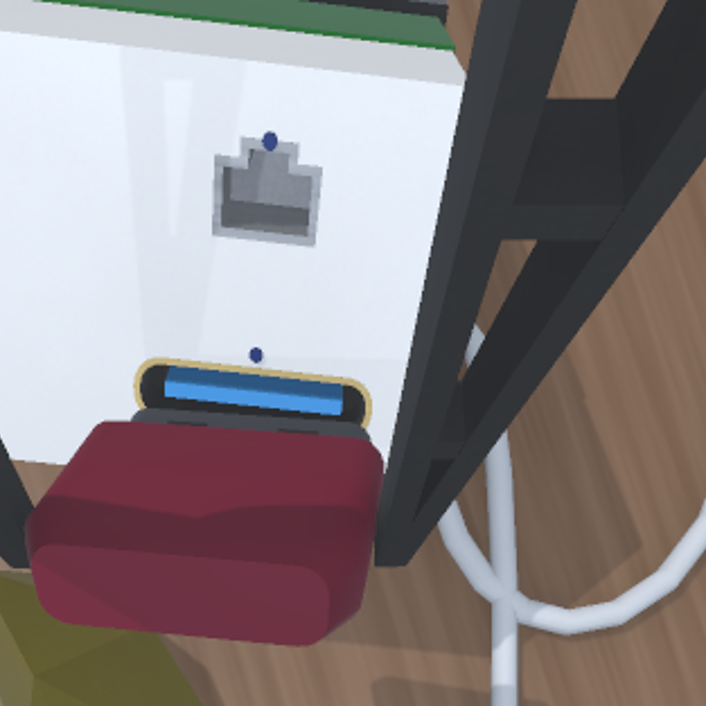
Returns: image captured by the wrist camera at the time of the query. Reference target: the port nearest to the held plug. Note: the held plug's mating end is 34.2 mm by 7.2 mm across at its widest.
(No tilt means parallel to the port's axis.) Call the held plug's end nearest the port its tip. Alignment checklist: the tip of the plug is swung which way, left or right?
right

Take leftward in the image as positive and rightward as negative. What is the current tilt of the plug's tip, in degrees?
-7°

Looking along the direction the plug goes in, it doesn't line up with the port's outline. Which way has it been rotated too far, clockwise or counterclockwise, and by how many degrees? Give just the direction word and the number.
counterclockwise 5

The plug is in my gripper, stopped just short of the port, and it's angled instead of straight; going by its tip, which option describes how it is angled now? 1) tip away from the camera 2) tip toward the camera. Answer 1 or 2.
2

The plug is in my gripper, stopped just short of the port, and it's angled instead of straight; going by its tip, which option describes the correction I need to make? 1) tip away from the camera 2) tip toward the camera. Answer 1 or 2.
1

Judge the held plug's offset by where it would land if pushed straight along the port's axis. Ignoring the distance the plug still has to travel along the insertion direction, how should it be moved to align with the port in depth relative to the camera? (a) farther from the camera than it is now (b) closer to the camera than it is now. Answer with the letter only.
a

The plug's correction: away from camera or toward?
Away from the camera.
